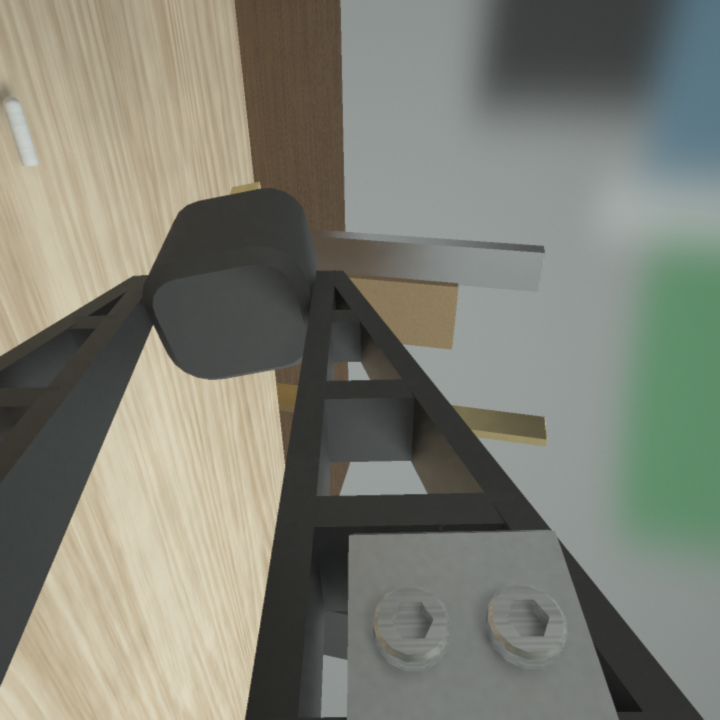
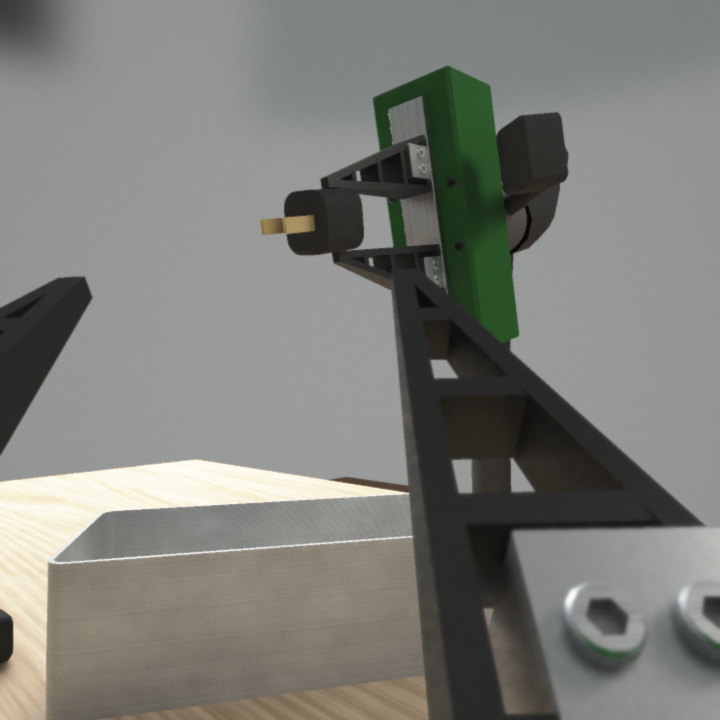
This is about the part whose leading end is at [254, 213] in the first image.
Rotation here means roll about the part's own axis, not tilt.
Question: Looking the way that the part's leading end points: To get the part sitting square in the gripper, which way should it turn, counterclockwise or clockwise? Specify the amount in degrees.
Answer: 8 deg clockwise
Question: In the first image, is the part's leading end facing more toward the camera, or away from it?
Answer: away
